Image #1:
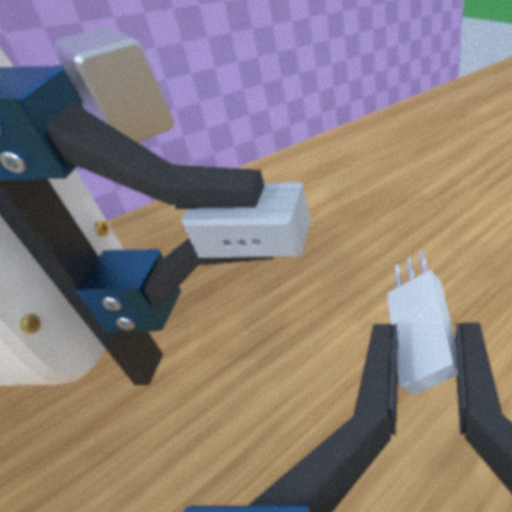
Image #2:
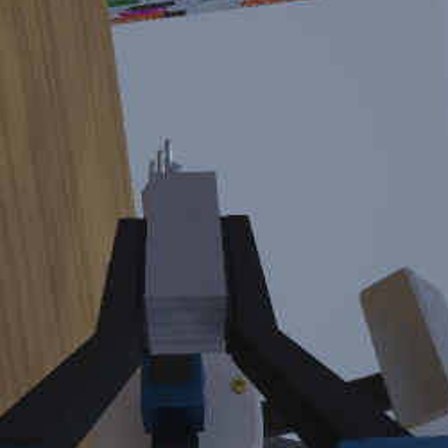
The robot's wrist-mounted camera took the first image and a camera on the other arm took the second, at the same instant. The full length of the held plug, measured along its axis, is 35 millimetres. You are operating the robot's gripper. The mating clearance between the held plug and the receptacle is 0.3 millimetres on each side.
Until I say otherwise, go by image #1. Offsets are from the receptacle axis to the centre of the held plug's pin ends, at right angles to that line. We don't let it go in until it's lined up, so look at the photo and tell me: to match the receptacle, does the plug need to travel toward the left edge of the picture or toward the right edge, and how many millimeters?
Toward the left edge, 38.8 mm

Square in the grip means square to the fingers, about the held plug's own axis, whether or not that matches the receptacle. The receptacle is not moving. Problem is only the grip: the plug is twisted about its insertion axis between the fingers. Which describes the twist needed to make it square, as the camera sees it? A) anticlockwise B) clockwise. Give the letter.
B

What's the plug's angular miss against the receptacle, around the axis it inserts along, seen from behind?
30 degrees counterclockwise

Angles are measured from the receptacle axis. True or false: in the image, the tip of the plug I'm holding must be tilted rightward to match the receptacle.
True

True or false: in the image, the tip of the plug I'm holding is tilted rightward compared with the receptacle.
False

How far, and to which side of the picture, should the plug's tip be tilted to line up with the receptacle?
8° to the right
